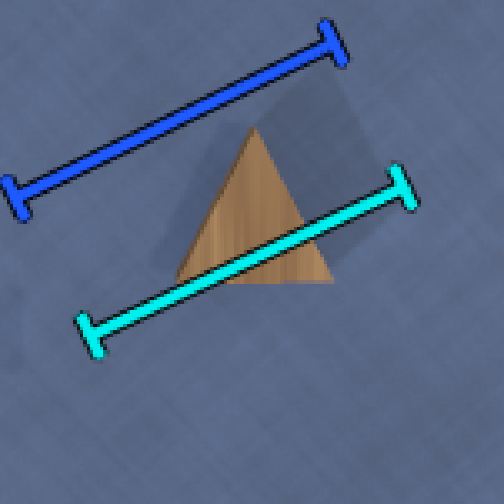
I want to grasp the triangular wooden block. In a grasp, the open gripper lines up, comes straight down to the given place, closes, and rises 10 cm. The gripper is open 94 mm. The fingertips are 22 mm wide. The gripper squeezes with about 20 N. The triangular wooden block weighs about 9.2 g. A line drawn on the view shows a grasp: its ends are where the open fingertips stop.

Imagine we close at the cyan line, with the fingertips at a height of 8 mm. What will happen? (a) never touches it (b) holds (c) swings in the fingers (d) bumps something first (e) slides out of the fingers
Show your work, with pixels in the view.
Open fingertips: (90, 336) and (403, 187)
Way in: clear.
The fingers overlap it by 10 mm from their tips.
Width at the pads: 37 mm
Once gripped, the pads press on it head-on.
Weight: about 9.2 g
Center of mass: (253, 228), 7 mm horizontally from the middle of where it's gripped
The pads can hold that.
Answer: b
